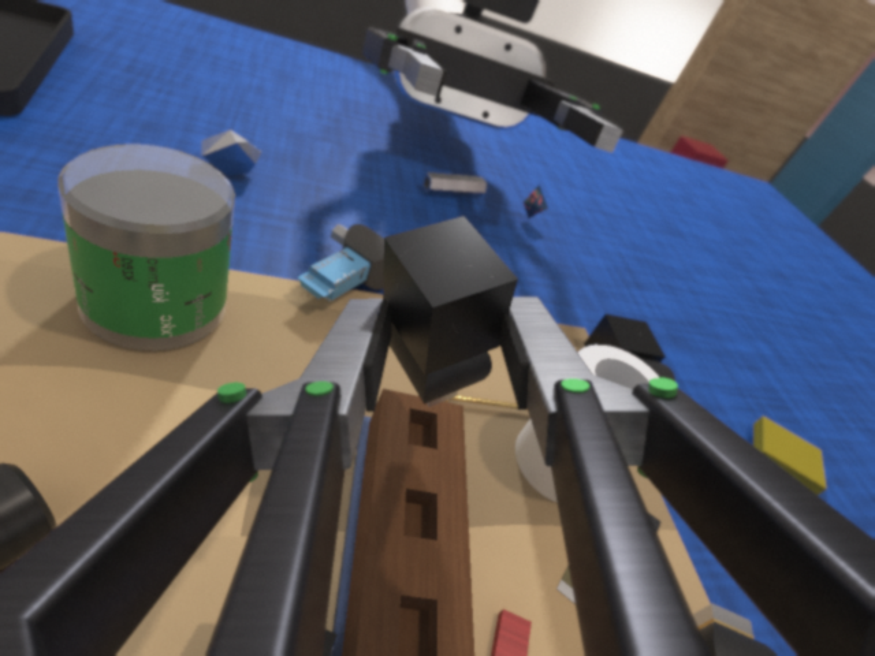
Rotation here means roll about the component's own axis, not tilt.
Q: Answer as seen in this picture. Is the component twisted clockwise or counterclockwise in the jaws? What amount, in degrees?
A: 28° counterclockwise
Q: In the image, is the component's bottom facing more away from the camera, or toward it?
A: Away
